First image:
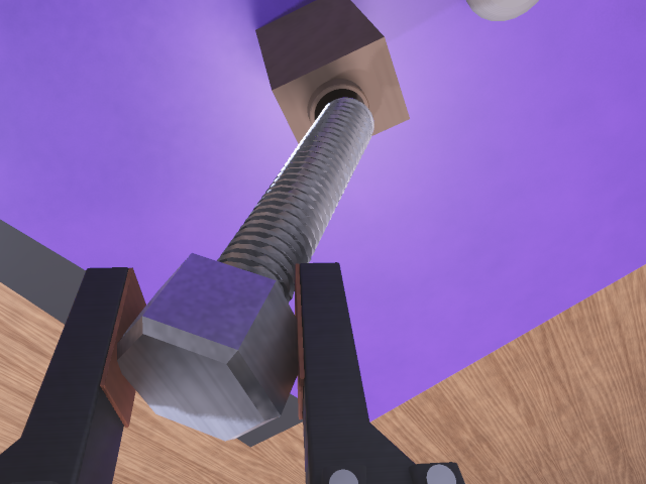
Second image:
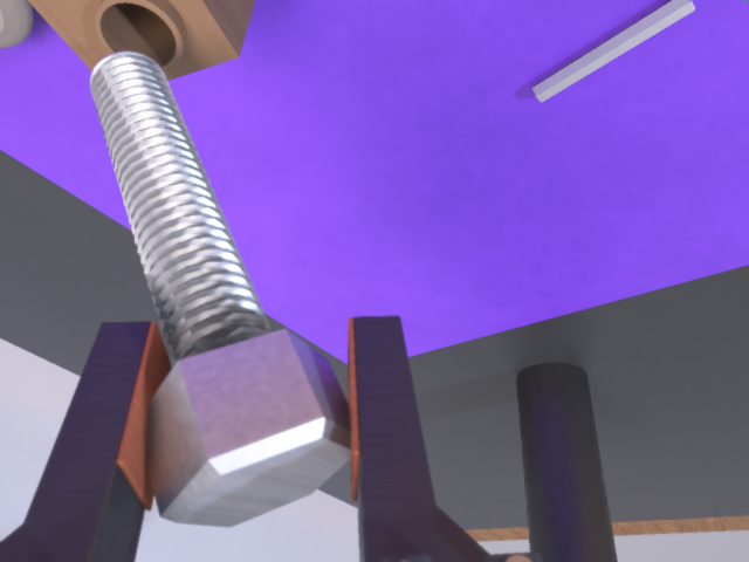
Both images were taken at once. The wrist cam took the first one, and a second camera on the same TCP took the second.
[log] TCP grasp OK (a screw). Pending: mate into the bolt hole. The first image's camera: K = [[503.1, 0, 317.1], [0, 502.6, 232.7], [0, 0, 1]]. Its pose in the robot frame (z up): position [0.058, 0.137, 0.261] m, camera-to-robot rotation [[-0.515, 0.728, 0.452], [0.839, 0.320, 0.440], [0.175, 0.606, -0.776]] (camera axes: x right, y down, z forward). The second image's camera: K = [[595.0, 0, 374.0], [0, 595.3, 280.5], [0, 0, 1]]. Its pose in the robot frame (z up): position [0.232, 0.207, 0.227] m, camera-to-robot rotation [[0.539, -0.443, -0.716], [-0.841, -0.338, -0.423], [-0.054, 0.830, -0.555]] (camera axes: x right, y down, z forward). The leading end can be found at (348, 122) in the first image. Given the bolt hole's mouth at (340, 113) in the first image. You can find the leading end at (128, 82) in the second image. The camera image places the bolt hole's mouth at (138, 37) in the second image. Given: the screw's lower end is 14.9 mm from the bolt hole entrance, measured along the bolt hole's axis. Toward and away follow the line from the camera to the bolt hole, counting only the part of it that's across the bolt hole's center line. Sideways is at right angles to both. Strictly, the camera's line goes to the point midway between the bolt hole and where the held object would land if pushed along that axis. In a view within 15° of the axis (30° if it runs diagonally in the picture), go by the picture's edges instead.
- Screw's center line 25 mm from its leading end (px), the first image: (328, 155)
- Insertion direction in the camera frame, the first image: [-0.18, -0.61, 0.78]
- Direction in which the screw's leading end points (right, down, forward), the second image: [-0.42, -0.75, 0.51]
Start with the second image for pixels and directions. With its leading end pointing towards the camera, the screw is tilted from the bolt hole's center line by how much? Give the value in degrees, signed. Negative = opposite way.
-17
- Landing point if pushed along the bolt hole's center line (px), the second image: (143, 48)
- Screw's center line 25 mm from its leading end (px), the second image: (149, 141)
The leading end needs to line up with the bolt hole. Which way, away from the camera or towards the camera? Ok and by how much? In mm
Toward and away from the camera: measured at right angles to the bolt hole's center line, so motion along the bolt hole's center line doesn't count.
2.8 mm towards
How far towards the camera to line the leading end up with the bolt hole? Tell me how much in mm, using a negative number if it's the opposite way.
2.8
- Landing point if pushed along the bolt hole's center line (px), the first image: (339, 105)
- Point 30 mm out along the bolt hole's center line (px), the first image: (358, 151)
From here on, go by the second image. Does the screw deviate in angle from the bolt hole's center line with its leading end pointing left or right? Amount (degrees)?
22° left
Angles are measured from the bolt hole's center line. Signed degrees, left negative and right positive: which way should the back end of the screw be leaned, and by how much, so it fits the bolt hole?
-22°
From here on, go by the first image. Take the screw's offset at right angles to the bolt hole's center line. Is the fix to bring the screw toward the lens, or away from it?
Away from the lens, 3.3 mm.
